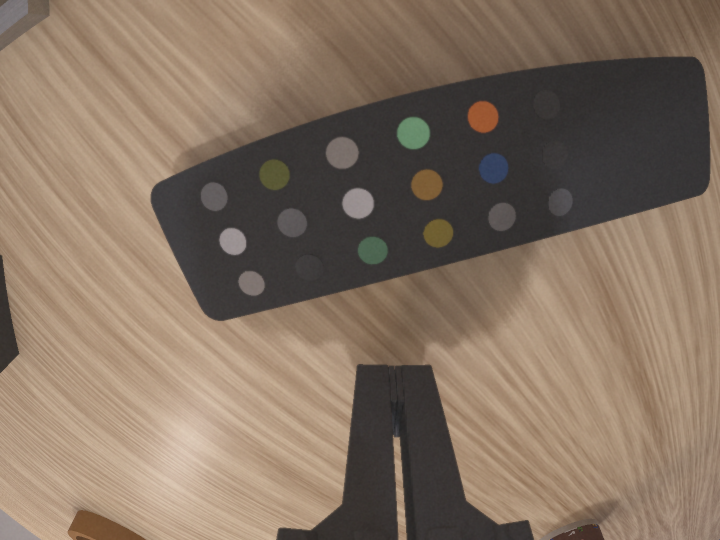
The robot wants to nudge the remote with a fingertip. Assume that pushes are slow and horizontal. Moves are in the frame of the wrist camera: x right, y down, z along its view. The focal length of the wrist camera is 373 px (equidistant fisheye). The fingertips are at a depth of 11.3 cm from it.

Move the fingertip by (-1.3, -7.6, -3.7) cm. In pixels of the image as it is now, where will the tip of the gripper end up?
(346, 90)

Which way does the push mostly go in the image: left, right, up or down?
up

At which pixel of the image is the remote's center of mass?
(468, 165)

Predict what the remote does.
It slides, and turns clockwise by about 35° (seen from above).
